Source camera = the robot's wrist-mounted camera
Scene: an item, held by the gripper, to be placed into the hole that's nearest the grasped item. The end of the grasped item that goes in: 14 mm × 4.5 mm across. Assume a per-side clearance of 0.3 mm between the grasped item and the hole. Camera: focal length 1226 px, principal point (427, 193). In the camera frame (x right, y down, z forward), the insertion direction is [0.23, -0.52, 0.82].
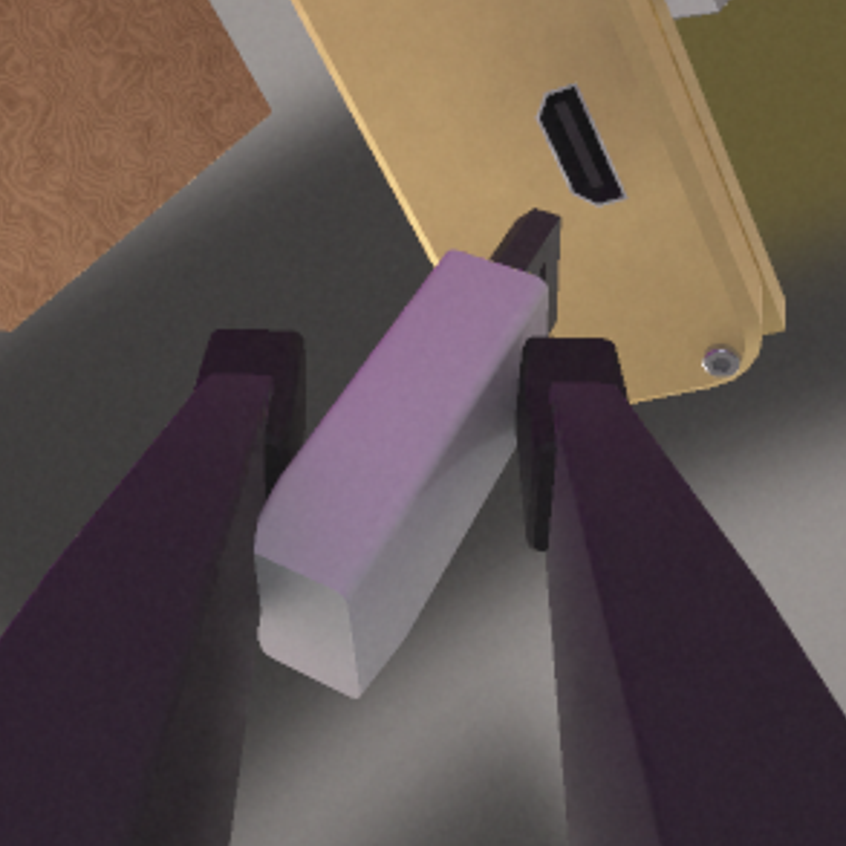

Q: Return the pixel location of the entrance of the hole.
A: (578, 149)

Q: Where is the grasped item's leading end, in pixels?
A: (538, 262)

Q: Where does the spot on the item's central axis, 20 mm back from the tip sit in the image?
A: (443, 407)

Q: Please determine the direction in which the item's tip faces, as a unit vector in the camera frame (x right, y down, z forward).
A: [0.46, -0.58, 0.67]

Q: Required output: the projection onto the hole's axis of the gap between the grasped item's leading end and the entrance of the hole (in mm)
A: 21.6

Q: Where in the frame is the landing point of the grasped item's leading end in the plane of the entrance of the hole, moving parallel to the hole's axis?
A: (568, 151)

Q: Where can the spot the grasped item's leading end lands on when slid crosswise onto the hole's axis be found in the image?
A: (549, 259)

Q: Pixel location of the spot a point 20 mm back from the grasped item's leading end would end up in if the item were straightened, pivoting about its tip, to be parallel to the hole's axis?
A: (500, 399)

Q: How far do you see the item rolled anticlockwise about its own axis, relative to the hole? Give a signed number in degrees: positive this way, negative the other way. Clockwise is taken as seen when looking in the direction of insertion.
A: -27

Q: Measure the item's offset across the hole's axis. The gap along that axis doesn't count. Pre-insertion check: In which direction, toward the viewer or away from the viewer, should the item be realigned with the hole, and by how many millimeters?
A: Toward the viewer, 0.7 mm

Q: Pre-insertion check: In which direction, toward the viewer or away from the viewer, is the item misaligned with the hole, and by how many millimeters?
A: Away from the viewer, 0.7 mm

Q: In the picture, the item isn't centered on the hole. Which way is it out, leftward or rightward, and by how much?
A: Leftward, 1.0 mm

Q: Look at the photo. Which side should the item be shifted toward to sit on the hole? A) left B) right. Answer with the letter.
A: B

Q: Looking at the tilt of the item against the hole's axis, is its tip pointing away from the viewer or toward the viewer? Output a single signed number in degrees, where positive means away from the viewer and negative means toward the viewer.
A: -10

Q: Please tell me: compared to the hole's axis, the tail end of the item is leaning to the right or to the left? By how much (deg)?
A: 13 degrees left

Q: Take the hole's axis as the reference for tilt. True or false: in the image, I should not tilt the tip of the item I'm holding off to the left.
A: False

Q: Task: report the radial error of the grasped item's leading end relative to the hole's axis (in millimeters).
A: 1.2
